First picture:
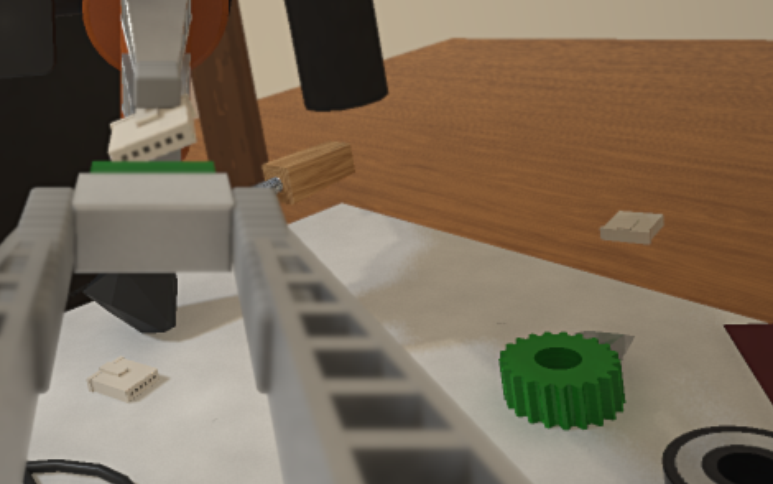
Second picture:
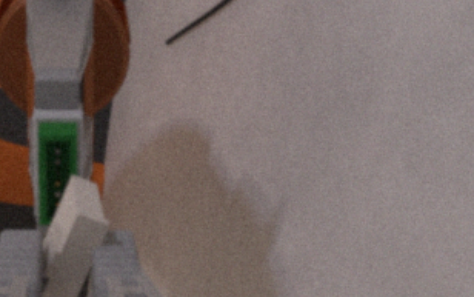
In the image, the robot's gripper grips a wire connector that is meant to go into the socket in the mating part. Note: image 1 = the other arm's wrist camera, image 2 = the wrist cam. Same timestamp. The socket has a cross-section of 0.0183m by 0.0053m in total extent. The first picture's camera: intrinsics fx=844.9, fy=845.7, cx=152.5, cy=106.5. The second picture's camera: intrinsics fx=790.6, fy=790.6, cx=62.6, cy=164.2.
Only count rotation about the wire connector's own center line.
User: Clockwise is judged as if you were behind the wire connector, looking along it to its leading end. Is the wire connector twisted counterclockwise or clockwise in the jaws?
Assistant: Clockwise
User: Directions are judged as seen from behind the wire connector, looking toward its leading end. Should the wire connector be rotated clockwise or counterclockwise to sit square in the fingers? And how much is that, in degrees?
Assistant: Counterclockwise, 22 degrees
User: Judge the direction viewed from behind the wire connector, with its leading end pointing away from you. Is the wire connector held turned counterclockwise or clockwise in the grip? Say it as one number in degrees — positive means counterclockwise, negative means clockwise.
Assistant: -22
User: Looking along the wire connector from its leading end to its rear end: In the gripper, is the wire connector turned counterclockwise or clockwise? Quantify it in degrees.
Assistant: Counterclockwise, 22 degrees
